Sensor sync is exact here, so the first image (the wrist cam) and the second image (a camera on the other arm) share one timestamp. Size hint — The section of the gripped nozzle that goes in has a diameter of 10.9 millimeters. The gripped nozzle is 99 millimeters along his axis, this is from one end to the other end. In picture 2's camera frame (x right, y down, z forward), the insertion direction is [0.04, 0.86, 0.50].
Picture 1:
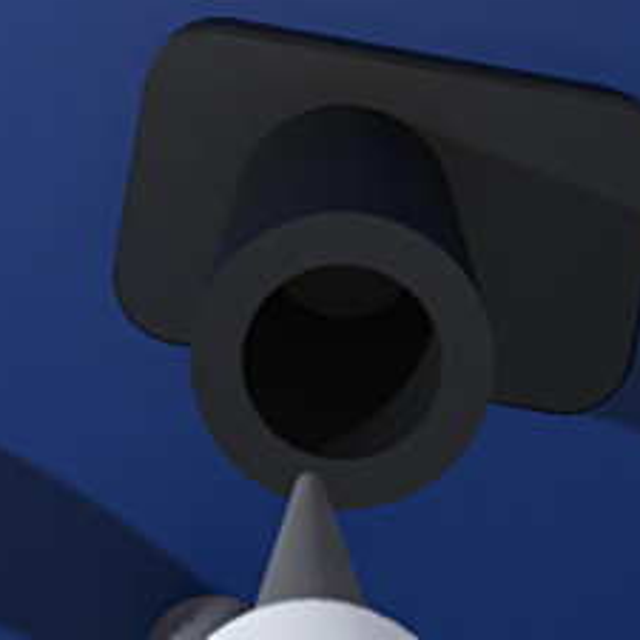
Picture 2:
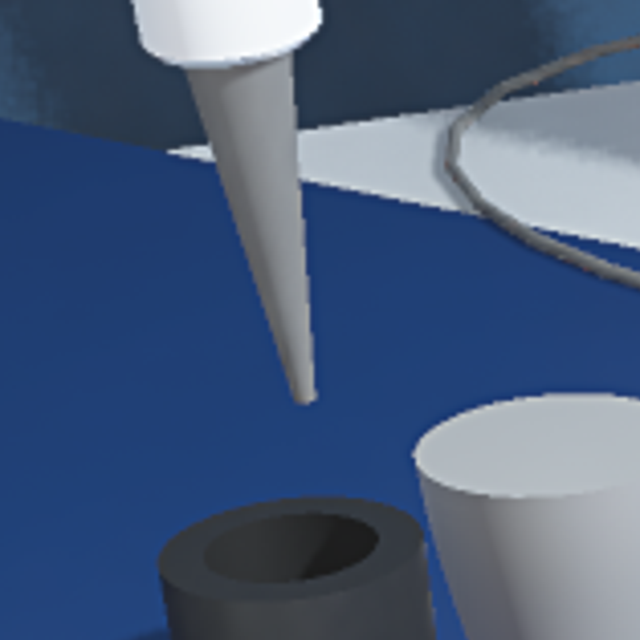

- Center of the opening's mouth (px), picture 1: x=341, y=362
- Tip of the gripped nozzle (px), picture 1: x=309, y=486
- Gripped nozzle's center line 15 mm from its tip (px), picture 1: x=310, y=564
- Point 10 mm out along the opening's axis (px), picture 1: x=341, y=406
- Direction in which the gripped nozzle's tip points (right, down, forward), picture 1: [0.00, 0.00, 1.00]
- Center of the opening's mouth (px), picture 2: x=291, y=547
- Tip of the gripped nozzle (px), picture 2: x=305, y=398
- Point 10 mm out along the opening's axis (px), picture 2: x=278, y=459
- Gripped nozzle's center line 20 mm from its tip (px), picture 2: x=269, y=220
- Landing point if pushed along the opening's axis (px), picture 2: x=323, y=529
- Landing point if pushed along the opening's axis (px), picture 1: x=313, y=412
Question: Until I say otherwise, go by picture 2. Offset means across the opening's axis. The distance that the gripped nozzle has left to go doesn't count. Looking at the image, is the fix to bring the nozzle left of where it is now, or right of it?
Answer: The fix is to bring it left.
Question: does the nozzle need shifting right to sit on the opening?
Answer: no
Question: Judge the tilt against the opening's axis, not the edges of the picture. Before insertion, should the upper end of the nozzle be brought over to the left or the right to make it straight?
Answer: right
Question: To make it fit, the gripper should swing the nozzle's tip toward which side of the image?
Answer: Left
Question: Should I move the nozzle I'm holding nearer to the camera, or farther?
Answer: I should move it nearer.
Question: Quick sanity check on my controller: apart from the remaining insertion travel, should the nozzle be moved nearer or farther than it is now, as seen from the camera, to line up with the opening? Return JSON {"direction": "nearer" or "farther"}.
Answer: {"direction": "nearer"}
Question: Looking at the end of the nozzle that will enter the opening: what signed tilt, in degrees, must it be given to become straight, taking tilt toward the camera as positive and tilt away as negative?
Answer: 4°
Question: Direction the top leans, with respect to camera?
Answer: Toward the camera.
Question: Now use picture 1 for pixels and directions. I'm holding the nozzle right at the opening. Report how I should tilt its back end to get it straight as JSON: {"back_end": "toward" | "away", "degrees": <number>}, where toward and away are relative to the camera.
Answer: {"back_end": "away", "degrees": 5}
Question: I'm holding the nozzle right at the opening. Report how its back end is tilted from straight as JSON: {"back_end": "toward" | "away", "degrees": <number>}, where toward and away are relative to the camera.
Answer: {"back_end": "toward", "degrees": 5}
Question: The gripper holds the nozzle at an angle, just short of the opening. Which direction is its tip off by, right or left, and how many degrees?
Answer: Left, 2 degrees
